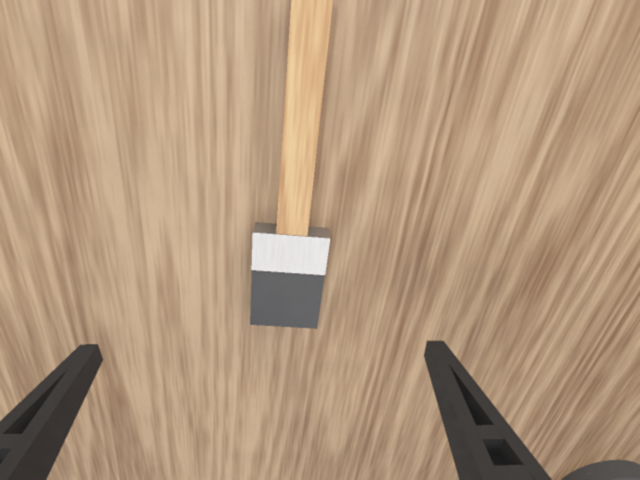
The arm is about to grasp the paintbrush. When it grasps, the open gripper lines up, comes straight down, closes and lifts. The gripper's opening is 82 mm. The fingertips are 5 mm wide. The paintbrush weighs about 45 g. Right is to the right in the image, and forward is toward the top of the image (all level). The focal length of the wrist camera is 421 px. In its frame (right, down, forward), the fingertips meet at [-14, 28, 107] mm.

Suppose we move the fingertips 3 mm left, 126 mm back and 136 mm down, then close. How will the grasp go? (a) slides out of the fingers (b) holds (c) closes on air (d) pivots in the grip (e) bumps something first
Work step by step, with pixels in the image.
Open fingertips: [228, 338] and [348, 337]
Their height above the table: 10 mm
Way in: clear.
Between the pads: nothing. They close 7 mm to the side of it.
Answer: c

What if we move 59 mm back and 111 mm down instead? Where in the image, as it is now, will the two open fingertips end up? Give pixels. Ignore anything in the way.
[212, 279] and [361, 278]

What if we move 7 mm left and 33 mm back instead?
[105, 435] and [386, 429]

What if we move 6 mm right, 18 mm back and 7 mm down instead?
[150, 379] and [433, 375]
